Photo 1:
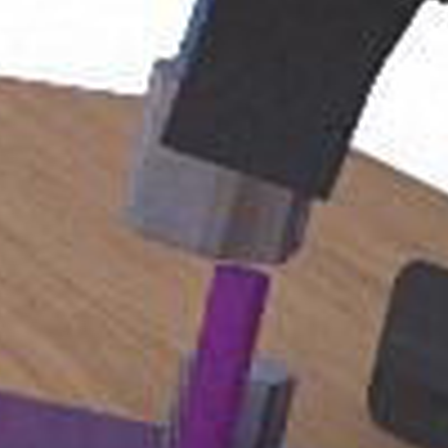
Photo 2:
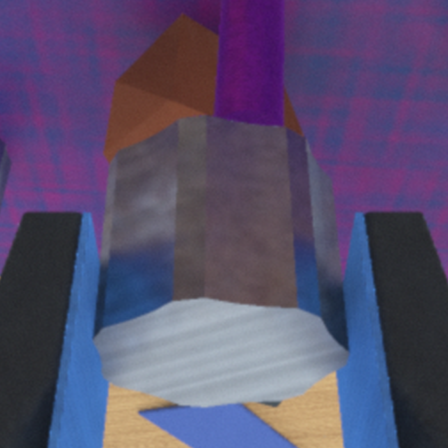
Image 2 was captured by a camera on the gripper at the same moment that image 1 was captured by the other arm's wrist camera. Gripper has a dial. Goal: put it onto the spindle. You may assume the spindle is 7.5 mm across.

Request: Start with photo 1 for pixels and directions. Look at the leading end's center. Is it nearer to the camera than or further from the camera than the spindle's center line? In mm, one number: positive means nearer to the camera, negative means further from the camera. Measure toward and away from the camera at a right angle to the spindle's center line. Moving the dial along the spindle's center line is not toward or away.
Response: -3

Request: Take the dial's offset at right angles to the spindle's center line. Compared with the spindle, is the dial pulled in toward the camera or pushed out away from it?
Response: Pushed out
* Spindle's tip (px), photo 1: (242, 271)
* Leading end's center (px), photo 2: (219, 185)
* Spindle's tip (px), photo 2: (248, 132)
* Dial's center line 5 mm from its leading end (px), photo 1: (217, 197)
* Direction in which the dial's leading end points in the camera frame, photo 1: [-0.20, 0.94, 0.28]
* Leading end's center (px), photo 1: (208, 234)
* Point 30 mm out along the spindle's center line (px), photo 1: (295, 41)

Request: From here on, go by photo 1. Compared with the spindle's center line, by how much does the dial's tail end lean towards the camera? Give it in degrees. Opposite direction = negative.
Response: 3

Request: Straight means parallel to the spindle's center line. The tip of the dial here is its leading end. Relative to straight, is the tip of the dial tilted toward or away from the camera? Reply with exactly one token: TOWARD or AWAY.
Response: AWAY
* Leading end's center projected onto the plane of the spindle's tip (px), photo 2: (220, 160)
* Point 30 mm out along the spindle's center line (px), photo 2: (237, 411)
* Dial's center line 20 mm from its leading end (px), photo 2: (219, 358)
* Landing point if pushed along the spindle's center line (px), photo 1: (202, 258)

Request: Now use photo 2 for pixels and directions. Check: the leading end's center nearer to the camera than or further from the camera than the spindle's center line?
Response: Further

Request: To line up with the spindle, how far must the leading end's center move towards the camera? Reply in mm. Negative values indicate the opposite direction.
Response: 5
